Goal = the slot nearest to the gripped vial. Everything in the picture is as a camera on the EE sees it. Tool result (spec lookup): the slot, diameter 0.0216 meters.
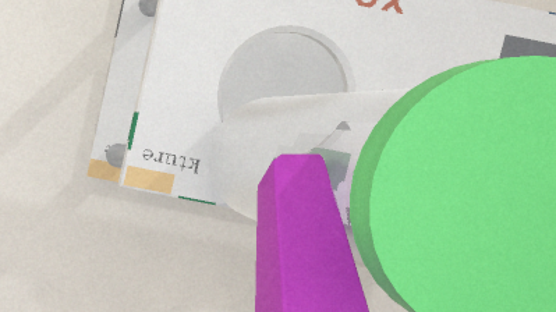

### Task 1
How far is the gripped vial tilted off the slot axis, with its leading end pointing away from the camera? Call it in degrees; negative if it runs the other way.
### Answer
+4.7
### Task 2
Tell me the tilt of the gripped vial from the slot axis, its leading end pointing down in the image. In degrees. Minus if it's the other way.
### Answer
-0.8
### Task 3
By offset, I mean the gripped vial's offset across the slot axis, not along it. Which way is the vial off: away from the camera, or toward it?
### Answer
toward
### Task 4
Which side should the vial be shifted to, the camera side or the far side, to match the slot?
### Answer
The far side, 2.8 mm.
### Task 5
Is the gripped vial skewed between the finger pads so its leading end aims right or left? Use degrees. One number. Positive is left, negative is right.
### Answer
-5.8
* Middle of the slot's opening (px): (286, 95)
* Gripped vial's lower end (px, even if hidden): (269, 159)
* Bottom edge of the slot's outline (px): (284, 158)
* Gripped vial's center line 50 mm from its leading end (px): (377, 178)
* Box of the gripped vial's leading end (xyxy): [213, 103, 326, 213]
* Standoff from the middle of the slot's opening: 1.2 mm
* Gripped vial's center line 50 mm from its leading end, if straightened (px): (412, 172)
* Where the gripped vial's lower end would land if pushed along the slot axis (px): (267, 158)
